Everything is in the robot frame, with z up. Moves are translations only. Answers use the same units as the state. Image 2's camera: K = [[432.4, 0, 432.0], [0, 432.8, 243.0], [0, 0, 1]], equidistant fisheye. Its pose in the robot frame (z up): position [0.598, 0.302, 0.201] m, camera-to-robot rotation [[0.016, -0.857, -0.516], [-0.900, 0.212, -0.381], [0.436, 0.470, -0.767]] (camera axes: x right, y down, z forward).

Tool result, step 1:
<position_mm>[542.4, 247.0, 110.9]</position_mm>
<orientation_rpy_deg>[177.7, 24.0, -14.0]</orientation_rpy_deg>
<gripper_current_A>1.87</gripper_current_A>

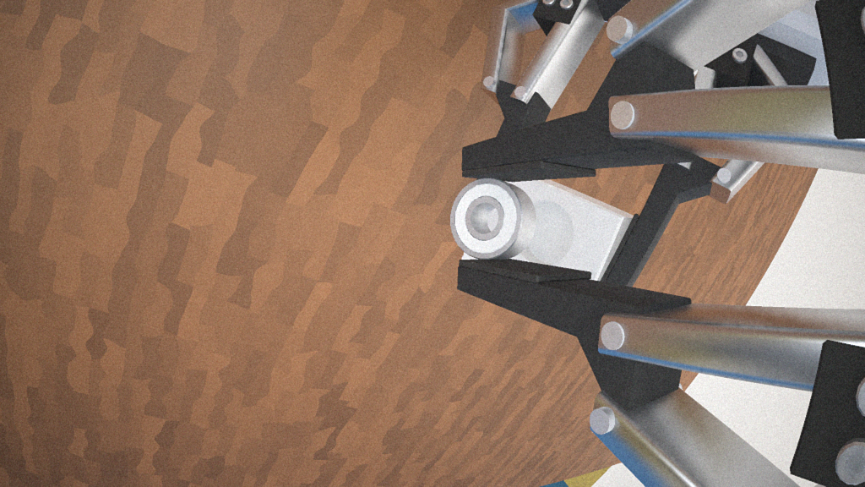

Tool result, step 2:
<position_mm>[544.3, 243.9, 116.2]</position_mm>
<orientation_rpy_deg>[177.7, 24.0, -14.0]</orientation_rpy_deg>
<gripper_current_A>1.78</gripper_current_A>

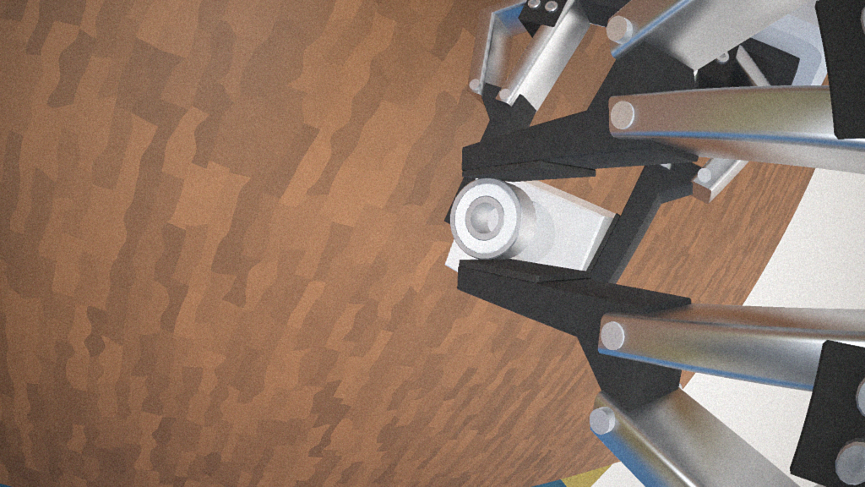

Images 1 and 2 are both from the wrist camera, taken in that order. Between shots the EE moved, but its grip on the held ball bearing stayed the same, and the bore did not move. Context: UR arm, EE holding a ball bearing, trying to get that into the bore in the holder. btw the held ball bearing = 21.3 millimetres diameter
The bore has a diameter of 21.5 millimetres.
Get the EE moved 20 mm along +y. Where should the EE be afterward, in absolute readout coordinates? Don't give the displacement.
[544.3, 263.9, 116.2]
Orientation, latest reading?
[177.7, 24.0, -14.0]
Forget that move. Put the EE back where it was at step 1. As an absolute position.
[542.4, 247.0, 110.9]
